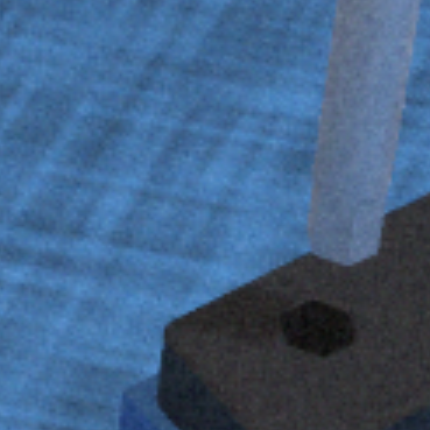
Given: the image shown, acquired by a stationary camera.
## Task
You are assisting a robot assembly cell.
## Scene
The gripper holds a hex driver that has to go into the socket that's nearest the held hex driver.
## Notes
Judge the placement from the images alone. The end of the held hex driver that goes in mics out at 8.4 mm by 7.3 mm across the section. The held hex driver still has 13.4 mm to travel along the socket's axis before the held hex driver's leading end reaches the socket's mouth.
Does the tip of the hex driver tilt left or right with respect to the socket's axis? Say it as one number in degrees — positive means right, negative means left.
0.7
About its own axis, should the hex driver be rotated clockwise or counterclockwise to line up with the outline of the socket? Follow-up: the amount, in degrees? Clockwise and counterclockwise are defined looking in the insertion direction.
counterclockwise, 1.0°
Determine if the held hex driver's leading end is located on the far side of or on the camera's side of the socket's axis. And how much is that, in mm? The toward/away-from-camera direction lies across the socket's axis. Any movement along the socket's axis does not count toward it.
far side, 0.5 mm
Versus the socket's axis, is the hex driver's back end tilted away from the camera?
yes
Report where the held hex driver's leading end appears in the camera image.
(341,243)
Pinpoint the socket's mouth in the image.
(318,325)
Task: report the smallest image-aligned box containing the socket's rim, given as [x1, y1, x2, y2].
[282, 297, 353, 353]
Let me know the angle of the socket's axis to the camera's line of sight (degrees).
41.3°
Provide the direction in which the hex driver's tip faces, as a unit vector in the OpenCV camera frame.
[-0.20, 0.67, 0.72]
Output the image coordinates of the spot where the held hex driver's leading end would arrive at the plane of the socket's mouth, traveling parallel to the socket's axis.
(327,323)
